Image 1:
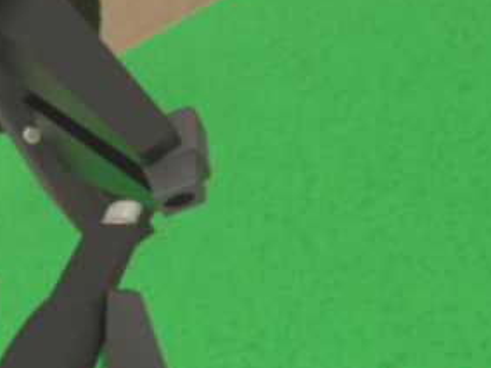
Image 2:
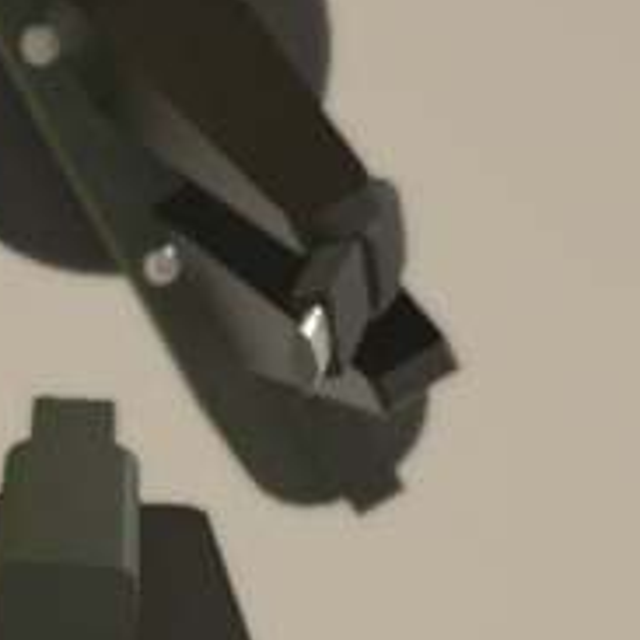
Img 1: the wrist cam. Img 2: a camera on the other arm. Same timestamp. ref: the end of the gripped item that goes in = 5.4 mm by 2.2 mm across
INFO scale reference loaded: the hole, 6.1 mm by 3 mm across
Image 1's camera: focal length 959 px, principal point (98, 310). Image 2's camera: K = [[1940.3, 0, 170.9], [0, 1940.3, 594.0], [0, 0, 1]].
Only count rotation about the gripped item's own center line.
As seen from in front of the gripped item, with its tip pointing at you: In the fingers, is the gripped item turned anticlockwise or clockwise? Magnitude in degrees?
14 deg clockwise
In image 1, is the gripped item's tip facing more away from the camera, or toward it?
Away
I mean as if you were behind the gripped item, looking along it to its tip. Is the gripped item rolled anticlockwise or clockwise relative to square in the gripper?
Anticlockwise
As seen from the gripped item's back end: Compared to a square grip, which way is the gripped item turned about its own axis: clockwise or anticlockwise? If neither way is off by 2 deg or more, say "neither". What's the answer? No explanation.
Anticlockwise
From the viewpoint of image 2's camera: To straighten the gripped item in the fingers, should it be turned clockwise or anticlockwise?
Anticlockwise
